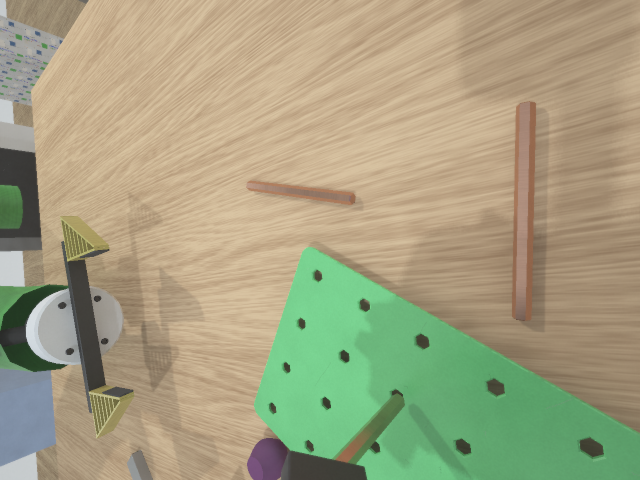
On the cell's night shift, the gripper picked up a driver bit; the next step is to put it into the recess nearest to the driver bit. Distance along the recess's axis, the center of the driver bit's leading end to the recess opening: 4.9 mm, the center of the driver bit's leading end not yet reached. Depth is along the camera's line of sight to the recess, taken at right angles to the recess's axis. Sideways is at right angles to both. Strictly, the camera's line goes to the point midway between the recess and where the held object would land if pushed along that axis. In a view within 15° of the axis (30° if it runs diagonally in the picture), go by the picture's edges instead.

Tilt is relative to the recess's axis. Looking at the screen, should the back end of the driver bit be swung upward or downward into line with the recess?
upward
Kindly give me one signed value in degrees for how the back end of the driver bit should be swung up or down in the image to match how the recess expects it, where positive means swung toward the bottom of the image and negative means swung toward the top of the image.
-3°
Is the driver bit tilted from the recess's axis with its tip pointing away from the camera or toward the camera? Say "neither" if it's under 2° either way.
neither
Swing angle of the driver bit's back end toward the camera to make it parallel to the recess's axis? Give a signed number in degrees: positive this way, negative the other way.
0
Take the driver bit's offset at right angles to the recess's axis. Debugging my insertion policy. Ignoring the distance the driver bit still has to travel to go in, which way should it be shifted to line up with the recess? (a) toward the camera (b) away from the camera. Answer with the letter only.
b
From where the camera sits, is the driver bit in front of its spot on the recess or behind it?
in front
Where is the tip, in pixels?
(398, 400)
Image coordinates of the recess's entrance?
(396, 397)
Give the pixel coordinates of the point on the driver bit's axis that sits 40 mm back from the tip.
(349, 455)
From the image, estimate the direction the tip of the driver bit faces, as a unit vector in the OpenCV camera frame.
[0.58, -0.05, 0.81]
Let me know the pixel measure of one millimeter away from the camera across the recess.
1.9
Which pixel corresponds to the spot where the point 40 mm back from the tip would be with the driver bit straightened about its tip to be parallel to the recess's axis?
(345, 450)
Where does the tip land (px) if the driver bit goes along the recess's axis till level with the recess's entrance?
(403, 395)
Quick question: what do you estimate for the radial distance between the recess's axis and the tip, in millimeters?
3.7 mm
